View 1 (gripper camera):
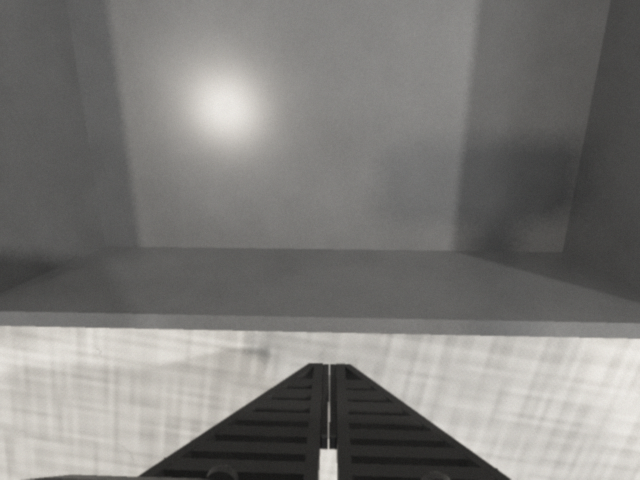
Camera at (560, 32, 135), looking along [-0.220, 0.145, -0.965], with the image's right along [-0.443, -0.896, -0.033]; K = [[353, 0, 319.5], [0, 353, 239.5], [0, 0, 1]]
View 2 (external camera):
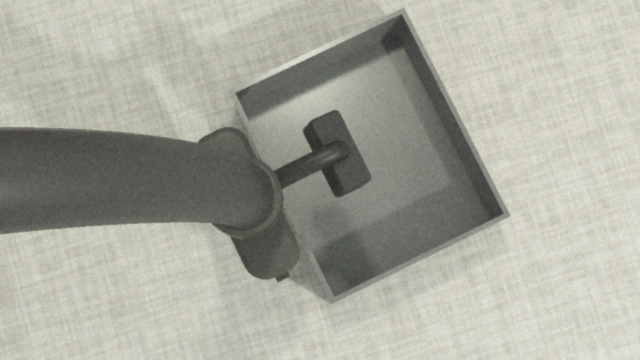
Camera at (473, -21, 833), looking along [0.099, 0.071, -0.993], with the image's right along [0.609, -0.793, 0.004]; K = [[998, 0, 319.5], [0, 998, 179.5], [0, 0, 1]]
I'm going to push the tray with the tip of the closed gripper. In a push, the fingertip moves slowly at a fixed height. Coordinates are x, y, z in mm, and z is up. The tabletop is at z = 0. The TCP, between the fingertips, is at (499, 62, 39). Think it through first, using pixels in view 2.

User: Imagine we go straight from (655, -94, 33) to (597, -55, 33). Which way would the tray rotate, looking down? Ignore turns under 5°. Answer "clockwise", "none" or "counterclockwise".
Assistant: Center of mass: (366, 159)
Path: (525, 178) to (442, 205)
Looking along the push, its line passes 56 mm left of the center of mass.
Pushing on the left turns it clockwise.
Answer: clockwise
